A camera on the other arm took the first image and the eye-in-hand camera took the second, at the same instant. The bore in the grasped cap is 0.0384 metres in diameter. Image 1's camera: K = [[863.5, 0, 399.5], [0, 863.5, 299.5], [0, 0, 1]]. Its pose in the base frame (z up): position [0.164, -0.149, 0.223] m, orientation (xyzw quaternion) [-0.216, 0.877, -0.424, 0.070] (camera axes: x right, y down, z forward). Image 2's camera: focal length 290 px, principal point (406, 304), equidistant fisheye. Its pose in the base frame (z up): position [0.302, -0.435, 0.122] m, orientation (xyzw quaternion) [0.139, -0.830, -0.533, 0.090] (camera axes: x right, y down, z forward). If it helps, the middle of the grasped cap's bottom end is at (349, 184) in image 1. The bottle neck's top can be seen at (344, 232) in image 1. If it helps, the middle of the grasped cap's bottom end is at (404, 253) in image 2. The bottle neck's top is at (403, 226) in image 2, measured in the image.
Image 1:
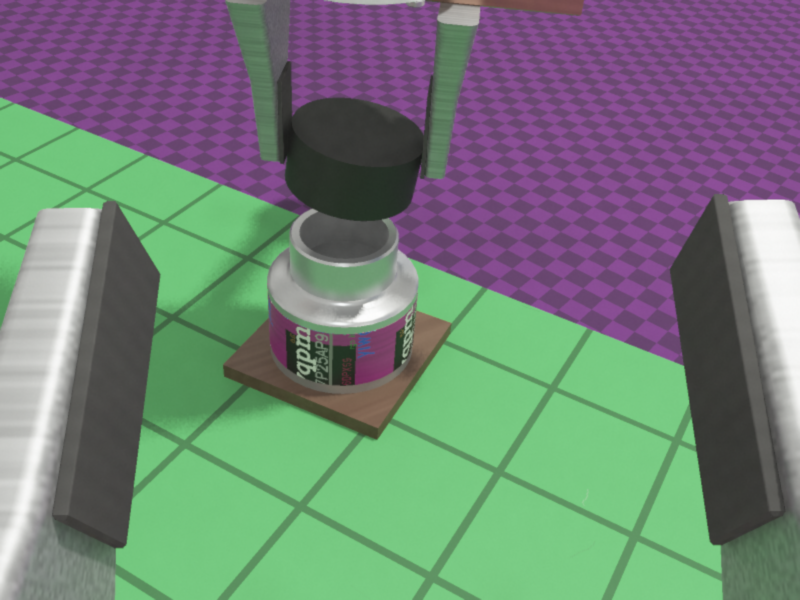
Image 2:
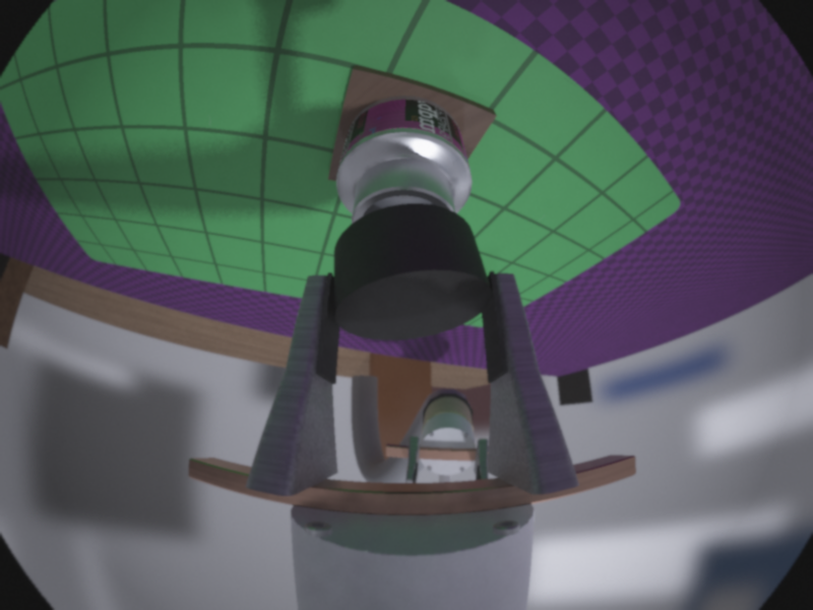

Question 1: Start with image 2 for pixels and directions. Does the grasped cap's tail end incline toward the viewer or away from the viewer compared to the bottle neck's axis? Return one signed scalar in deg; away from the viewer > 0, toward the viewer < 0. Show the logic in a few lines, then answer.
If it were straight, the grasped cap would be seen about 55° from end-on
It's seen about 55° from end-on
Its tail end leans 55 - 55 = 0°
Final answer: 0
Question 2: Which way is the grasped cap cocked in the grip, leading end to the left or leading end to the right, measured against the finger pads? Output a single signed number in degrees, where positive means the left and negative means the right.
+8
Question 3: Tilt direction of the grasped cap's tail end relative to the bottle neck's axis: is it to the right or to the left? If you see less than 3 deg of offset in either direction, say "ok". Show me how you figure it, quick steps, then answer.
Leading end at (404, 253)
20 mm back along its center line: (414, 312)
If it were straight, that would be at (404, 314)
The difference has a component of 9.9 px to the right
At about 3.68 px/mm, that's 9.9 / 3.68 = 2.7 mm
Its tail end leans asin(2.7 / 20) = 8° that way, so its leading end points to the left
Final answer: right
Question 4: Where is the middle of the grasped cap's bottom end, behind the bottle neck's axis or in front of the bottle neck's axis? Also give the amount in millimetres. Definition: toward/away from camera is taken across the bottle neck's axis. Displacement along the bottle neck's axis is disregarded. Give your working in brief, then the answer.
Image 2: leading end at (404, 253), bottle neck at (403, 226)
Image 1: leading end at (349, 184), bottle neck at (344, 232)
Let g be the gap along the axis, d the offset away from image 2's camera, and s the offset to the right in image 2
s ≈ 0.3 mm
In image 2 it looks 8.1 mm out along the axis: 0.77 g + 0.64 d = 8.1
In image 1 it looks 15.9 mm out along the axis: 0.82 g - 0.56 d - 0.09 s = 15.9
Solving: g = 15.4 mm, d = -5.9 mm
Final answer: 5.9 mm in front
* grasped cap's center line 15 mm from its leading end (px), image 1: (356, 144)
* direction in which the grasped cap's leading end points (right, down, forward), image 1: [-0.19, 0.76, 0.62]
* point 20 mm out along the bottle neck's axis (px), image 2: (403, 275)
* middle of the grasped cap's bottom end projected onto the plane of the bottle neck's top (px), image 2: (404, 215)
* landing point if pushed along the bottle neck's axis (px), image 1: (348, 222)
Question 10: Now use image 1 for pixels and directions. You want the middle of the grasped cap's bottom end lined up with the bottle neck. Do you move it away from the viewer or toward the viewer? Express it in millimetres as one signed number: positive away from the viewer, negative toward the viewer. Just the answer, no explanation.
-5.6
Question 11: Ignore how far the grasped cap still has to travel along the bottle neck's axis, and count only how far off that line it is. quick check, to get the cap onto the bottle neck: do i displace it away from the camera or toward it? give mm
toward the camera, 5.6 mm
